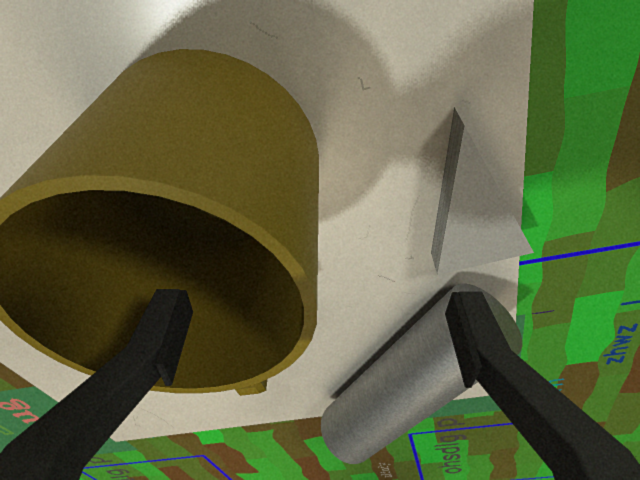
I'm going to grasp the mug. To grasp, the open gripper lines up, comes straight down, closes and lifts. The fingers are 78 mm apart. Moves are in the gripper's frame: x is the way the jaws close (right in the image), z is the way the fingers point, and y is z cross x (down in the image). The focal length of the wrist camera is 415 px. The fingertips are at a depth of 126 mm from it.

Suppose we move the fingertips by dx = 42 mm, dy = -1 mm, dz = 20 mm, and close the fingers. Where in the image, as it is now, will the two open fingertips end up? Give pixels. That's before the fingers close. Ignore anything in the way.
(328, 252) and (559, 254)

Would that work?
No

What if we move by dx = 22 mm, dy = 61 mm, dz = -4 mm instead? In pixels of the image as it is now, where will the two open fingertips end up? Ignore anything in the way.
(274, 408) and (472, 410)

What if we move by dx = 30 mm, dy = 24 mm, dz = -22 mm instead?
(289, 408) and (547, 410)
